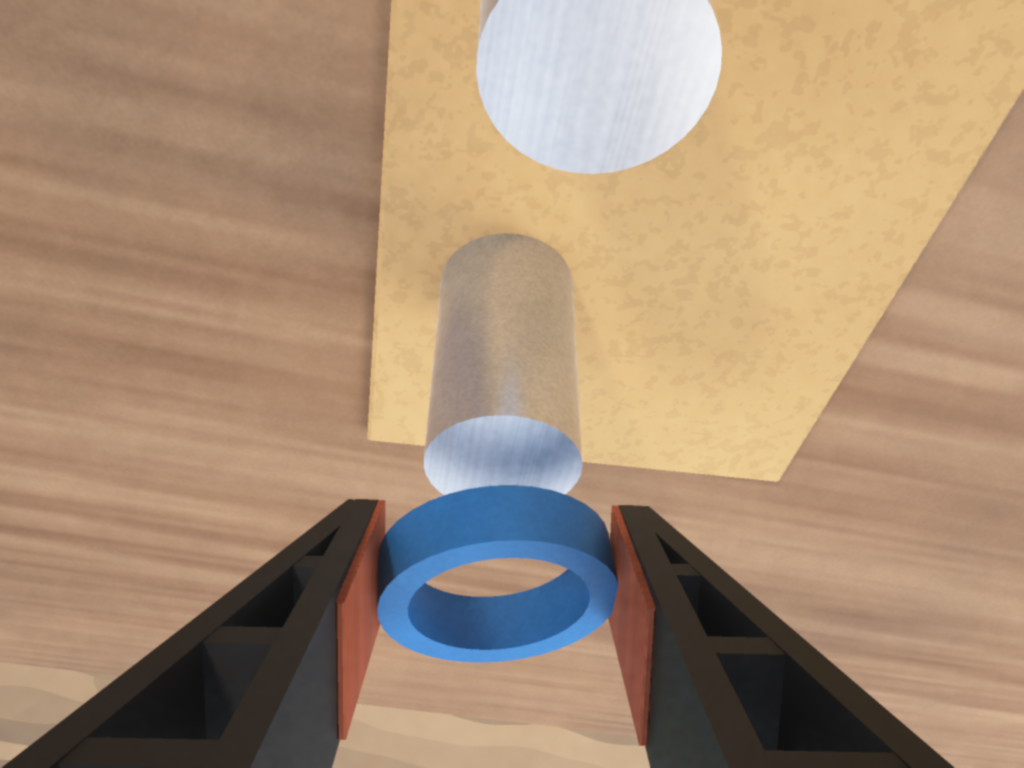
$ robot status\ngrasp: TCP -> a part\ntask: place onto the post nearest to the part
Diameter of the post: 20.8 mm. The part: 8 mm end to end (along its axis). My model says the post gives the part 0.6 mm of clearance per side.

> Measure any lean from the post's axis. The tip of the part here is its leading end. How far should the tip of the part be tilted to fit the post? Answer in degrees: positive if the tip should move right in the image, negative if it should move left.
+5.8°
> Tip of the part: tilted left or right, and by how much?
Left by 5.8°
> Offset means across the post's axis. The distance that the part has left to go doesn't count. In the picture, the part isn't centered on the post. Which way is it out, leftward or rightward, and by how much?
Leftward, 1 mm
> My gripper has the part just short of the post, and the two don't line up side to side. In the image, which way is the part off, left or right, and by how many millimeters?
Left, 1 mm
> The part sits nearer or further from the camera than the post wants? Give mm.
Further, 4 mm.
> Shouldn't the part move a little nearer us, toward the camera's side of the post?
Yes
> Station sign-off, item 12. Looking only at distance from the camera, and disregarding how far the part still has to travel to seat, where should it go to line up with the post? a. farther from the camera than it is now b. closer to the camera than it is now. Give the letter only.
b
